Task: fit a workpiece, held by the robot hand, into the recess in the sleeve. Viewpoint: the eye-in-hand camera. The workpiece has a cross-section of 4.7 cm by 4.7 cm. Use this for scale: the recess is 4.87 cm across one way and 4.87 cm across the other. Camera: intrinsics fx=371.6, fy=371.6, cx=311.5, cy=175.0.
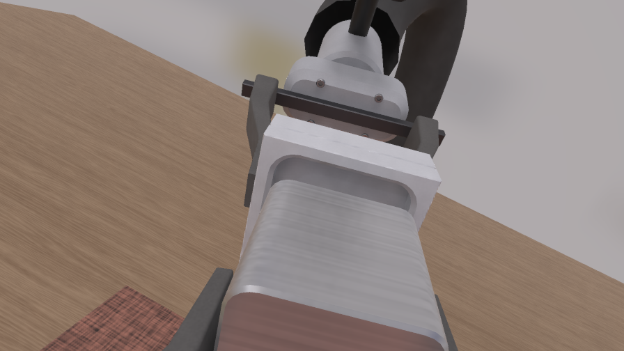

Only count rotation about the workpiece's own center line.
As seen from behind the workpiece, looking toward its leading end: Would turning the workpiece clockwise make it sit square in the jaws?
No
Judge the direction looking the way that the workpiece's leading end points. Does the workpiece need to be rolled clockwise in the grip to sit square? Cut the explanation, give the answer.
No
